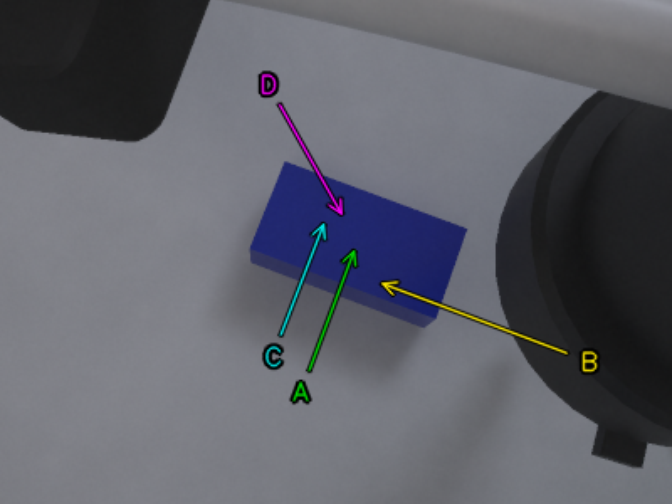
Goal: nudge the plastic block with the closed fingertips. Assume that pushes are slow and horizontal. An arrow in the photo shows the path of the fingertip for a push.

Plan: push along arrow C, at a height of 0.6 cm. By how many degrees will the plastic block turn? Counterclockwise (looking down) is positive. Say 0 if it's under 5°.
-41
